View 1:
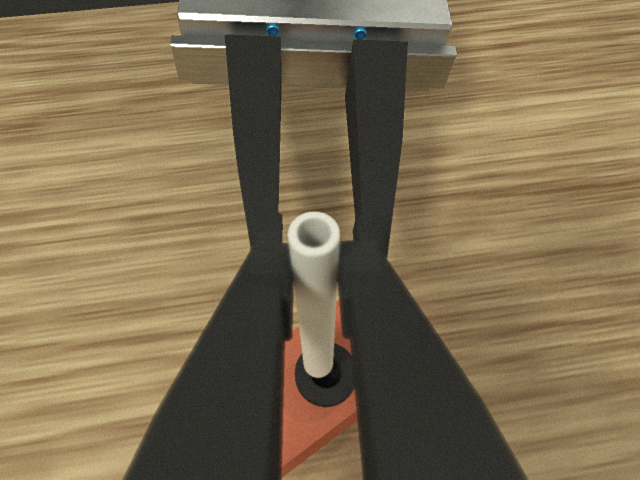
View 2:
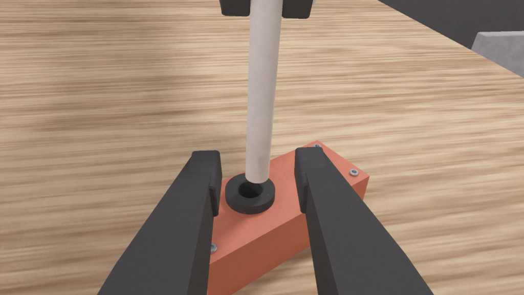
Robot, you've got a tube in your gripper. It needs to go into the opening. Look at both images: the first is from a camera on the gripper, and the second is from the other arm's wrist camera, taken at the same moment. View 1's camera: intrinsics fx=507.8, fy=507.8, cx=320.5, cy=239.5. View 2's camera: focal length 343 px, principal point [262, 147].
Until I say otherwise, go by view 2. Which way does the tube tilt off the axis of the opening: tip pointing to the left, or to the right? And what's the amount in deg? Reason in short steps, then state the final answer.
Tip at [257, 175]
50 mm back along its center line: [263, 63]
If it were straight, that would be at [260, 63]
The difference has a component of 2.9 px to the right
At about 2.93 px/mm, that's 2.9 / 2.93 = 1.0 mm
Its top leans asin(1.0 / 50) = 1° that way, so its tip points to the left
Final answer: left, 1°

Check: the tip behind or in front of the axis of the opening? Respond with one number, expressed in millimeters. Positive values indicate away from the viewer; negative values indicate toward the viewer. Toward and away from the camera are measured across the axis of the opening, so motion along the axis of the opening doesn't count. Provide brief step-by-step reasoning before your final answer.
View 2: tip at [257, 175], opening at [250, 188]
View 1: tip at [318, 362], opening at [325, 372]
Let g be the gap along the axis, d the offset away from view 2's camera, and s the offset to the right in view 2
s ≈ 2.8 mm
In view 2 it looks 5.5 mm out along the axis: 0.74 g + 0.67 d - 0.01 s = 5.5
In view 1 it looks 2.8 mm out along the axis: 0.26 g - 0.96 d - 0.08 s = 2.8
Solving: g = 8.3 mm, d = -0.9 mm
Final answer: -0.9
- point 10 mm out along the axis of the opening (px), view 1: [326, 364]
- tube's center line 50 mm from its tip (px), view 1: [316, 306]
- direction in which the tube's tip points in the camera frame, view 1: [0.00, 0.50, 0.87]
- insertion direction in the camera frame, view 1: [-0.01, 0.50, 0.87]
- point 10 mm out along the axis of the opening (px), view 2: [250, 171]
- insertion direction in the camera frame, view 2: [-0.03, 0.81, 0.58]
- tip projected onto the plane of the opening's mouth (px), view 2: [256, 190]
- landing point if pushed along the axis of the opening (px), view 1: [318, 369]

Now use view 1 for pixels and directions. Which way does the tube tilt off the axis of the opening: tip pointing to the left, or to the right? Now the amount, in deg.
right, 1°
